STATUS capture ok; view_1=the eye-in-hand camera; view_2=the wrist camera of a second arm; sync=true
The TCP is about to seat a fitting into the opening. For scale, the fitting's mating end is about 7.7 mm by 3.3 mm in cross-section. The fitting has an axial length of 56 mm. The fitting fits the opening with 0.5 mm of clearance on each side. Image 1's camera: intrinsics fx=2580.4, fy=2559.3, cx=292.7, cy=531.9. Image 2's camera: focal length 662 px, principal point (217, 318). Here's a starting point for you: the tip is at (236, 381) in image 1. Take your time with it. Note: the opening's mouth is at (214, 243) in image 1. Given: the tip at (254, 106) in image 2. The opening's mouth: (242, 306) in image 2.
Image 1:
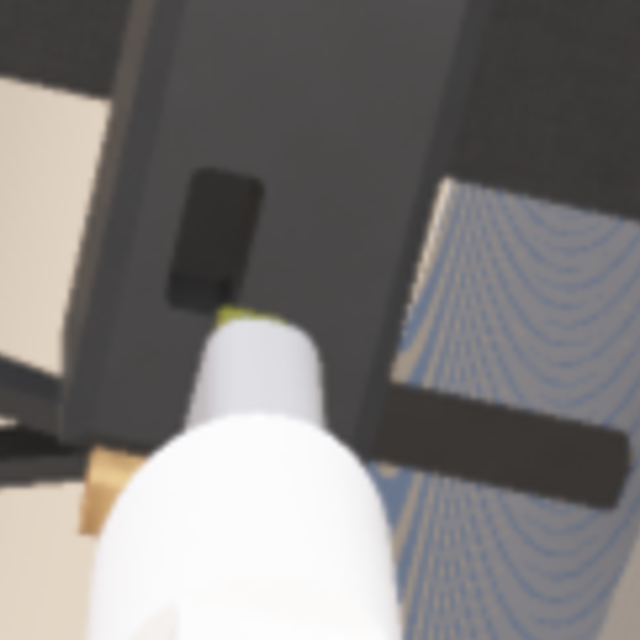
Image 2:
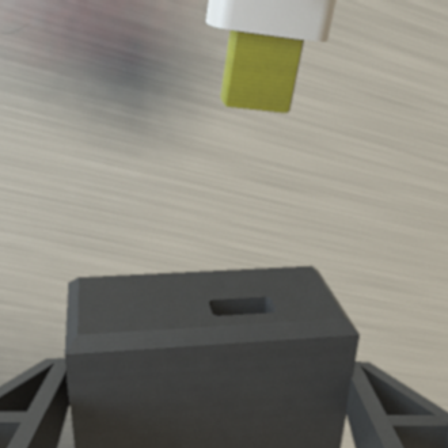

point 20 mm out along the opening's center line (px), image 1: (231, 342)
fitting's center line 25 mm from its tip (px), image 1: (241, 629)
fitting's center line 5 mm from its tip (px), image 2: (262, 61)
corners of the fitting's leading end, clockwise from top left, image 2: (219, 99), (282, 106), (290, 114), (224, 107)
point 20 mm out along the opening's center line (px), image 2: (250, 161)
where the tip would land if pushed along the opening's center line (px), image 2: (242, 306)
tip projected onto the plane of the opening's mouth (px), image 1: (213, 244)
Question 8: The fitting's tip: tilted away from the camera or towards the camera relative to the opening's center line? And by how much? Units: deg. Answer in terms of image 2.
0 degrees
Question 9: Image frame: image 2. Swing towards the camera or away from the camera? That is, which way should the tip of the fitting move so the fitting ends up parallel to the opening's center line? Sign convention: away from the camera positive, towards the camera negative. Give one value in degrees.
0
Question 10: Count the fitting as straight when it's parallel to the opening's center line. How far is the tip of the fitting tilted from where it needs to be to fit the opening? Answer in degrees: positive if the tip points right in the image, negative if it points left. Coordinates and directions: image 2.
-7°
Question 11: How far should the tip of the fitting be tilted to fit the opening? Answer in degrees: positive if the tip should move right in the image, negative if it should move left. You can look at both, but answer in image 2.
+7°
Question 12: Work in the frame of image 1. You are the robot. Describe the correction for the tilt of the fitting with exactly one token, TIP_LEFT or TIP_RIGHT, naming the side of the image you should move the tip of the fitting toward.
TIP_LEFT
